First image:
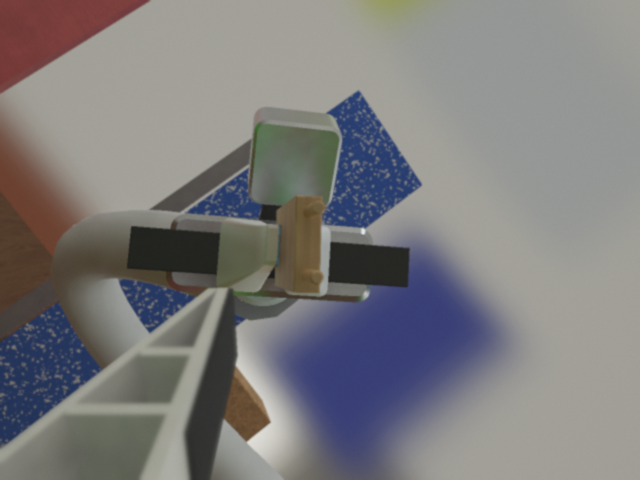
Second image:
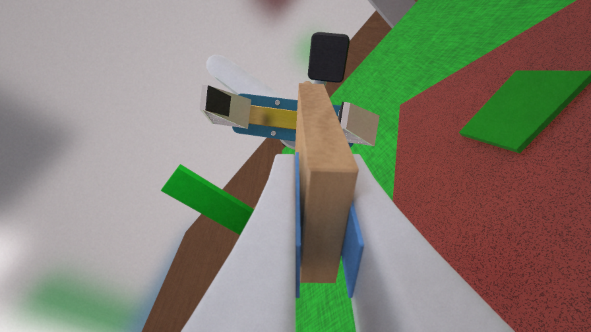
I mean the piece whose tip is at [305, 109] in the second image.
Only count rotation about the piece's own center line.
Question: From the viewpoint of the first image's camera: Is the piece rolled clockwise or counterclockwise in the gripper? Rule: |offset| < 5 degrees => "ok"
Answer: ok
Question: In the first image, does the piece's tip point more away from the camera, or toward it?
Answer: toward
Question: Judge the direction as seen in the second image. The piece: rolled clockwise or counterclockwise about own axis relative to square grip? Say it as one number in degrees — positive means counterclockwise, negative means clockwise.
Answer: -3
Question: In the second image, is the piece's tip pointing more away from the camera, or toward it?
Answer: away
